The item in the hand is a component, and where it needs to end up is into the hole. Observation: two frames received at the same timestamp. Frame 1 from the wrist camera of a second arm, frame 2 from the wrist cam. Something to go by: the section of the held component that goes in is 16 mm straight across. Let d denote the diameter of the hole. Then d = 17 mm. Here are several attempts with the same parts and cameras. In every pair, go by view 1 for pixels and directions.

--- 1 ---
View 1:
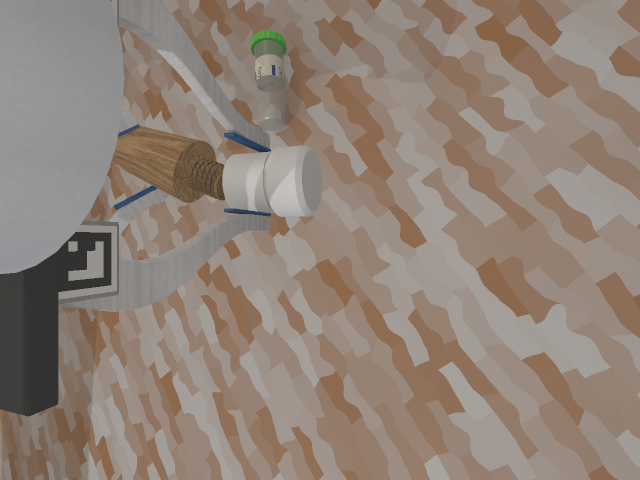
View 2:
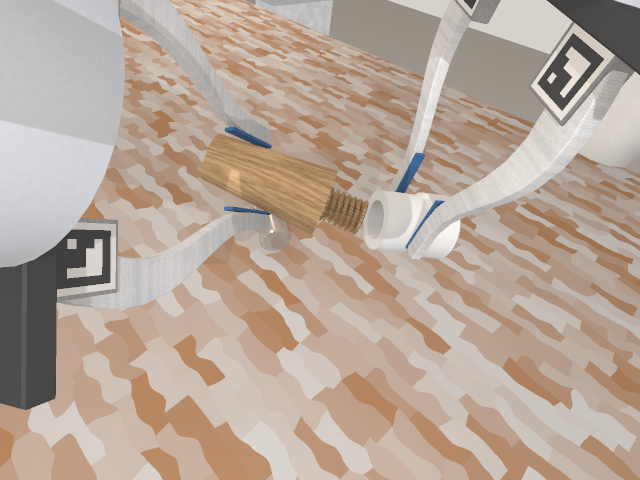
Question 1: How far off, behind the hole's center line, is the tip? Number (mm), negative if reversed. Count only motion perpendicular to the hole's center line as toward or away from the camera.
0
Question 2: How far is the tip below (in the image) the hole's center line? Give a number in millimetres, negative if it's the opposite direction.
0
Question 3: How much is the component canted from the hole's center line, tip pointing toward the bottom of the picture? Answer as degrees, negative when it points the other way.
20
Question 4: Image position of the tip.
(227, 184)
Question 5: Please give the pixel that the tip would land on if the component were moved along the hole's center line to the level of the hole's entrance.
(239, 183)

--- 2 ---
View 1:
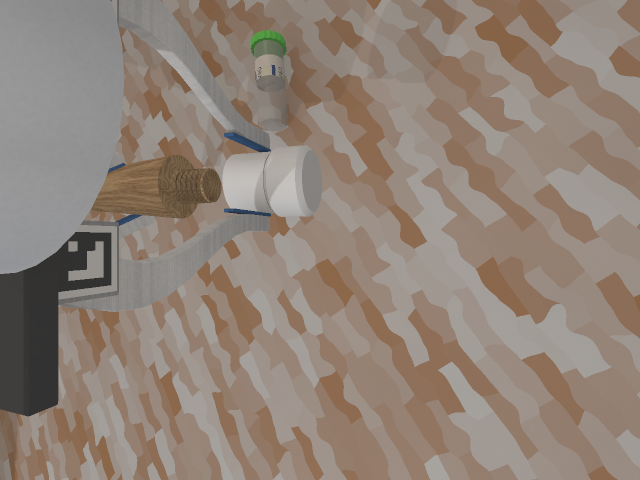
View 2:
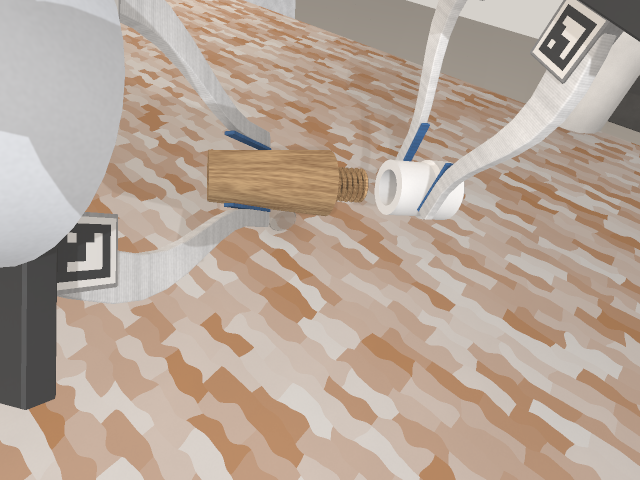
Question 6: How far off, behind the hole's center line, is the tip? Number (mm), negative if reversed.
0
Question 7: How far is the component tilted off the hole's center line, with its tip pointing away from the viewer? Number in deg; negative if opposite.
0
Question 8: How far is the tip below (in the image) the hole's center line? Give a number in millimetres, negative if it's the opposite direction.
0
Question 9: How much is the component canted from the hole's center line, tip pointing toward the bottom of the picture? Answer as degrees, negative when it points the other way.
0
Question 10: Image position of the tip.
(212, 185)
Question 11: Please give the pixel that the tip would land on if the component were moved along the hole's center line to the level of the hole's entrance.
(238, 184)

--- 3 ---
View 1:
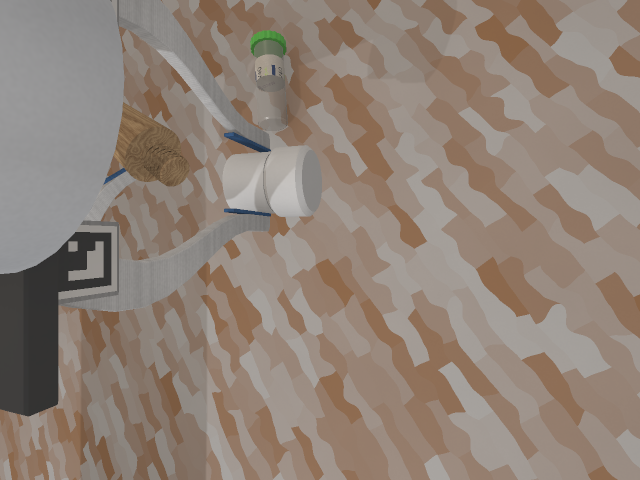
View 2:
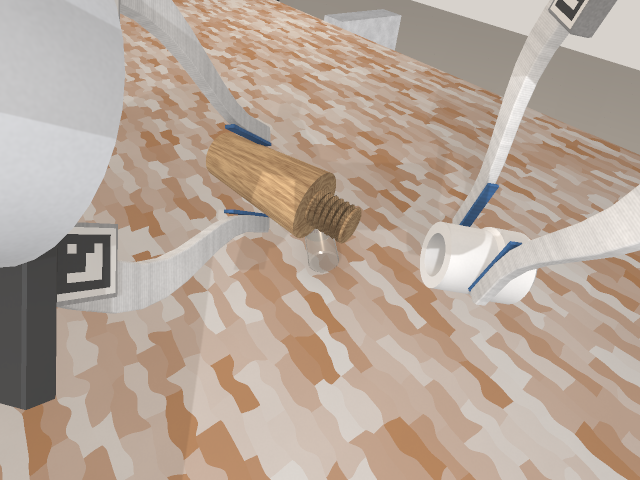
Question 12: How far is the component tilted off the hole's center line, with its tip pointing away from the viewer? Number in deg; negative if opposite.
-15
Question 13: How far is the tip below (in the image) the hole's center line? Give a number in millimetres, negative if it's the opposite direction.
-7
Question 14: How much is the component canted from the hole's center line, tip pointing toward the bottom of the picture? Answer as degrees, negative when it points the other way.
31
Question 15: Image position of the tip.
(175, 172)
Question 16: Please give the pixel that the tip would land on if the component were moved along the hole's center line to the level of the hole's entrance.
(238, 169)

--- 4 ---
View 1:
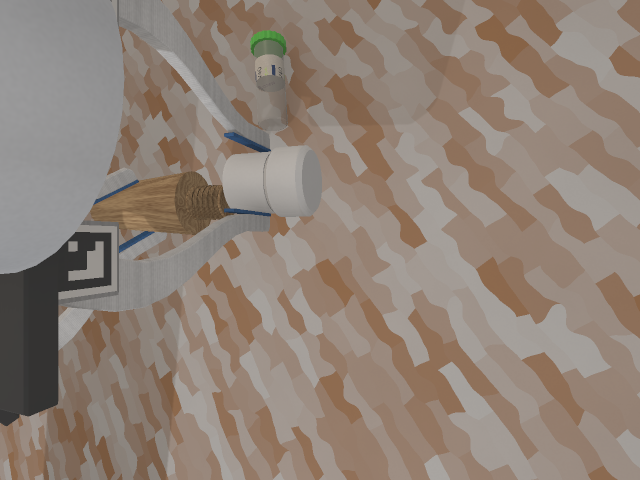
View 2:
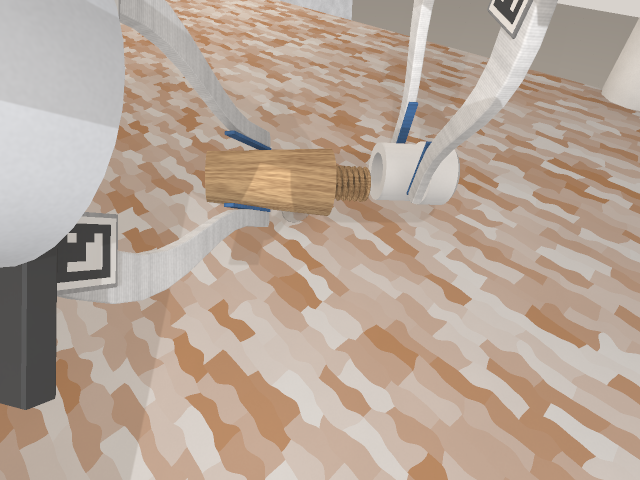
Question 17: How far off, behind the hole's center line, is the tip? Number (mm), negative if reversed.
1
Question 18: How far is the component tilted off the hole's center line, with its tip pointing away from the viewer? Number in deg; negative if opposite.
2
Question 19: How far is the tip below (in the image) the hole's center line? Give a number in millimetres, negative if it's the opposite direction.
7
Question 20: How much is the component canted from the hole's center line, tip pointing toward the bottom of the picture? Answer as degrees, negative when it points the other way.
-1
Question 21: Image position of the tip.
(228, 201)
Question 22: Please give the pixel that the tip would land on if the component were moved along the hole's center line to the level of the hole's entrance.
(240, 201)

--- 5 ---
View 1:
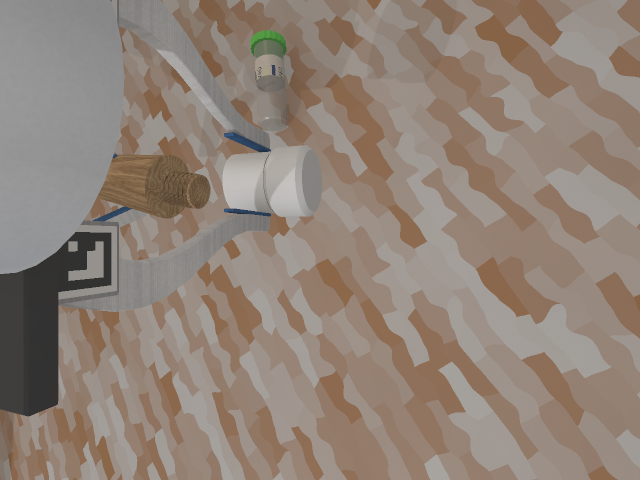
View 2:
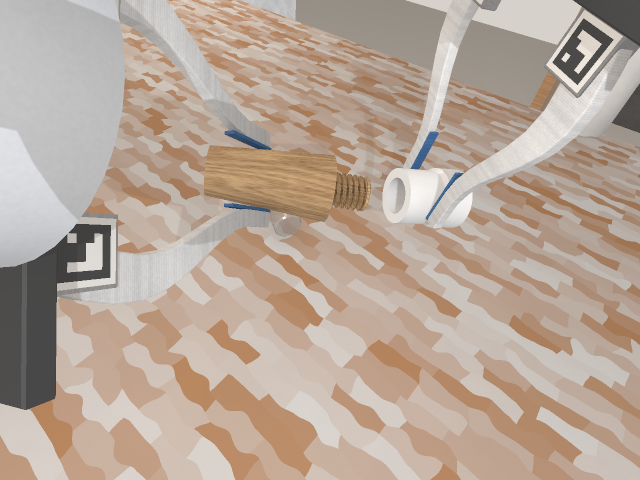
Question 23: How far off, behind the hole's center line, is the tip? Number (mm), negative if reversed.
-3
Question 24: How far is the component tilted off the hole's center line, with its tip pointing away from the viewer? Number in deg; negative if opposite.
-4
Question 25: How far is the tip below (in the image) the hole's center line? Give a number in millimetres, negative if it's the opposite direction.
3
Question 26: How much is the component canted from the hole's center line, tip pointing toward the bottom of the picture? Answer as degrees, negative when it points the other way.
9
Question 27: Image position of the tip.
(200, 192)
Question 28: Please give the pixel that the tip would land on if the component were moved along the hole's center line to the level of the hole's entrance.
(235, 190)

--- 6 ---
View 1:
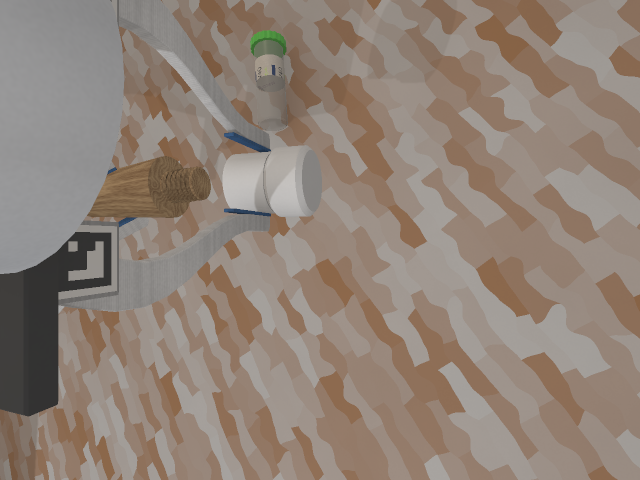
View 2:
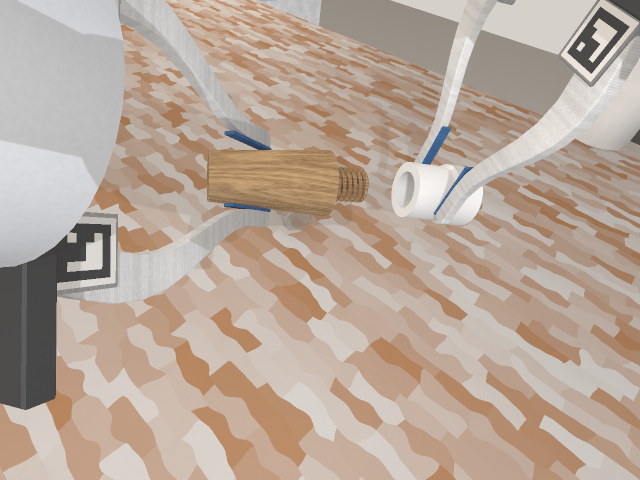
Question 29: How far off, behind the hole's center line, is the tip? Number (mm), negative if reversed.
3
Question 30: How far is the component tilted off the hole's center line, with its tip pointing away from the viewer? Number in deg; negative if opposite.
0
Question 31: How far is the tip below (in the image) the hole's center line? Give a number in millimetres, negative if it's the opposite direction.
-1
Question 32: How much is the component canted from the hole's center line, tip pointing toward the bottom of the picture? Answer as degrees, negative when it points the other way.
-4
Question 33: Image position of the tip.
(201, 183)
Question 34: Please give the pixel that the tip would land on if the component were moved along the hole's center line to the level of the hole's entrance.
(241, 181)
